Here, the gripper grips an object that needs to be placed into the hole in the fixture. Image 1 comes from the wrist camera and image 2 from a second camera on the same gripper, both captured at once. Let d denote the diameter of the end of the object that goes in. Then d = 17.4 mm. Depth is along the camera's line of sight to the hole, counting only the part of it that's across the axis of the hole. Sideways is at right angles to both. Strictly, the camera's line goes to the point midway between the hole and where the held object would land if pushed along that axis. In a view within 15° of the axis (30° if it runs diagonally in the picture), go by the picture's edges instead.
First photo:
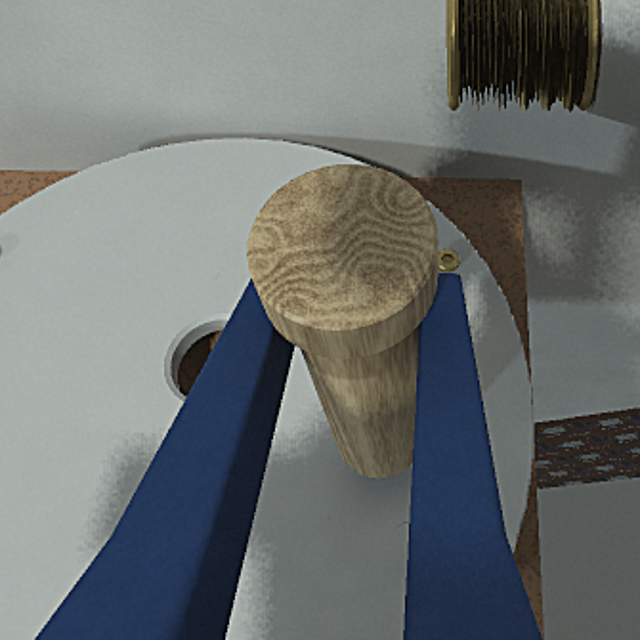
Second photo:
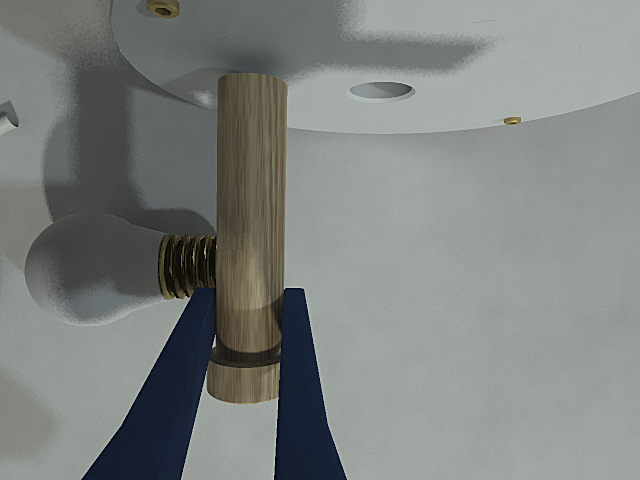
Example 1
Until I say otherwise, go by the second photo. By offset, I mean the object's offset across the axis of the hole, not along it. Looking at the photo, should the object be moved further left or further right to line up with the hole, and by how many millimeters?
Further right, 35.1 mm

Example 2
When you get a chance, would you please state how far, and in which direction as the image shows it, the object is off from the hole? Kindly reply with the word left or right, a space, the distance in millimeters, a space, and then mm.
left 35.1 mm

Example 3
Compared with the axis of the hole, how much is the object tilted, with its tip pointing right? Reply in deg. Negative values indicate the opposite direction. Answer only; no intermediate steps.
0

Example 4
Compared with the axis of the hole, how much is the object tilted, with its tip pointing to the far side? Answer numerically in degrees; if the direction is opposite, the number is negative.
0

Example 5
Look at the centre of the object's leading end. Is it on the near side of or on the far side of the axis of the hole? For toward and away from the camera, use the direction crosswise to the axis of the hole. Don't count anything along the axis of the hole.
near side

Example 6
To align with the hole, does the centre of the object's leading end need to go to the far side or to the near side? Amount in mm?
19.0 mm to the far side

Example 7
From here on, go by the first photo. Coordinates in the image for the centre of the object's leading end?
(380, 432)

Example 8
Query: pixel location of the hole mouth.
(214, 358)

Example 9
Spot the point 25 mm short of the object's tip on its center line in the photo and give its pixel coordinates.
(372, 391)

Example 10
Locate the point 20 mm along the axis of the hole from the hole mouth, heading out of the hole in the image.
(190, 320)

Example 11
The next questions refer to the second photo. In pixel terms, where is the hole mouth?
(380, 93)

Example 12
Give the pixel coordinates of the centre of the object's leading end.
(252, 85)

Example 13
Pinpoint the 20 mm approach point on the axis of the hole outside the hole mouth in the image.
(378, 160)

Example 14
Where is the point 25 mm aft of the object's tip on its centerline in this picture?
(251, 183)

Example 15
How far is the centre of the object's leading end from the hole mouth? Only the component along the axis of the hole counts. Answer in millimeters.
4.4 mm

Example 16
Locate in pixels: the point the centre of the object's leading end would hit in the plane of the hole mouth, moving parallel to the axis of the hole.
(253, 67)

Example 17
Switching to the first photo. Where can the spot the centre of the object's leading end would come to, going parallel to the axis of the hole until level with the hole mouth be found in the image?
(382, 438)

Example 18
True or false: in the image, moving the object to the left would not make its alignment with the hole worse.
True

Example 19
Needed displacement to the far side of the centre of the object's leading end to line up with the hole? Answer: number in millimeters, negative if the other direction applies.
32.3

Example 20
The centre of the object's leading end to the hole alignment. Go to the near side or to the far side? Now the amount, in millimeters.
32.3 mm to the far side
